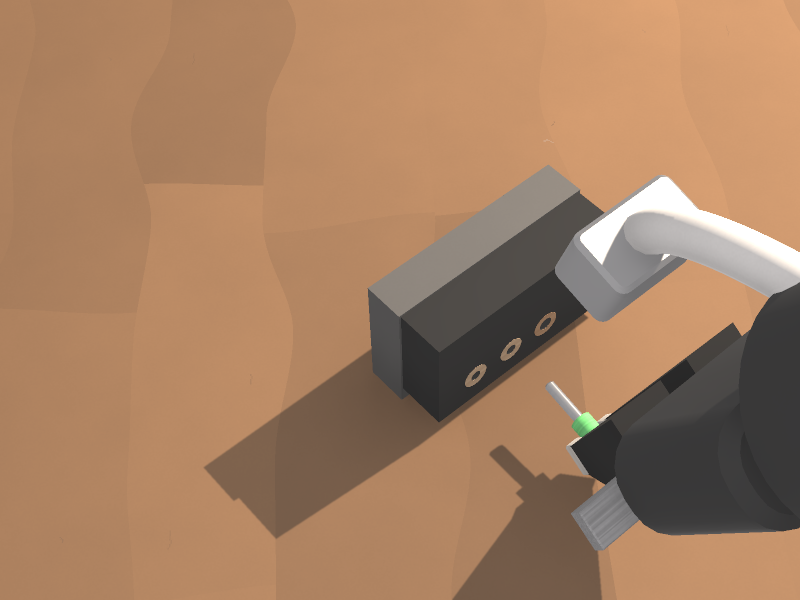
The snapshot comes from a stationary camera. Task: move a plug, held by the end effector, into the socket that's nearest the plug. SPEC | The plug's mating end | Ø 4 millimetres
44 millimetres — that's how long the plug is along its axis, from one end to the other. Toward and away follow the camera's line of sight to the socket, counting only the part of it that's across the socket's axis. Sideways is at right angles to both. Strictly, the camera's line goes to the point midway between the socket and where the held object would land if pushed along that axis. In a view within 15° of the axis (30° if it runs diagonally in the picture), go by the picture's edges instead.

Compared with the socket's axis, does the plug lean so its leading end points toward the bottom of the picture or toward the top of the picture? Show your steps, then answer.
Leading end at (548, 384)
20 mm back along its center line: (583, 424)
If it were straight, that would be at (588, 419)
The difference has a component of 6.4 px toward the bottom of the picture
At about 2.83 px/mm, that's 6.4 / 2.83 = 2.3 mm
Its back end leans asin(2.3 / 20) = 7° that way, so its leading end points toward the top of the picture
Final answer: Up
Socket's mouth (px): (510, 349)
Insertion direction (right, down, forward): [-0.65, -0.60, 0.47]
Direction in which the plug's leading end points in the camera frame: [-0.58, -0.68, 0.45]
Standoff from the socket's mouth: 19.8 mm
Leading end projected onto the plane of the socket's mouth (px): (510, 350)
